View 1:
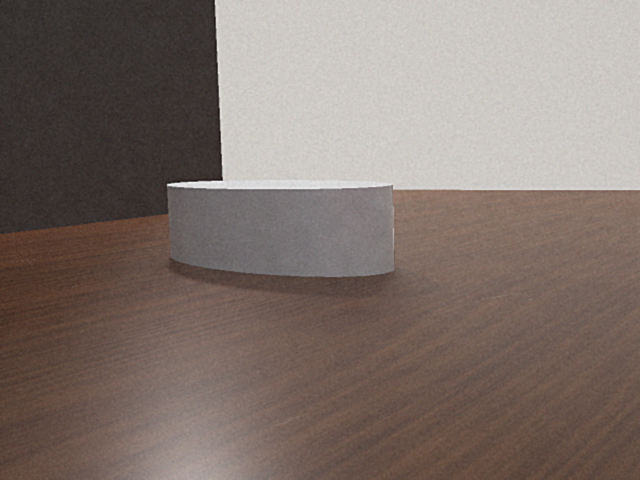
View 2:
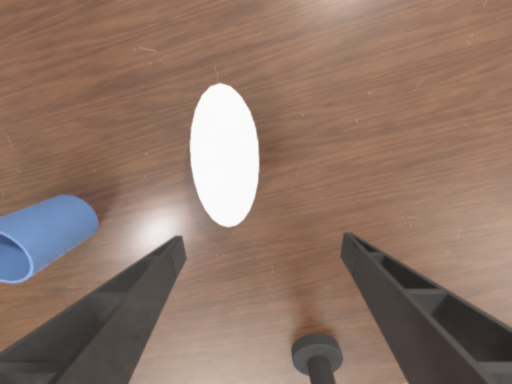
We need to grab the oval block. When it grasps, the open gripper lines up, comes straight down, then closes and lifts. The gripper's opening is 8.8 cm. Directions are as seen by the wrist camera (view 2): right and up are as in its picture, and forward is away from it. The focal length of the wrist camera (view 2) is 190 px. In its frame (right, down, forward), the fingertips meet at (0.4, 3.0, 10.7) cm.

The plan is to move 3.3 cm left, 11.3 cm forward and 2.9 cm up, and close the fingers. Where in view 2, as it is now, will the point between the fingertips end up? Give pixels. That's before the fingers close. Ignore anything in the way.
(230, 193)

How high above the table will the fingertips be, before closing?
2.8 cm

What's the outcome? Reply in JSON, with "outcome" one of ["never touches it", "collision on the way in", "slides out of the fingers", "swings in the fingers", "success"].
{"outcome": "success"}

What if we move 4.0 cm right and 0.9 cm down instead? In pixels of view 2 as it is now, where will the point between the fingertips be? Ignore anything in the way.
(333, 262)

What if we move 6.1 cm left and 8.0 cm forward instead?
(197, 222)

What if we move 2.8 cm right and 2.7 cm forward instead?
(300, 235)

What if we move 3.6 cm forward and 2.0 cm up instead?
(260, 205)
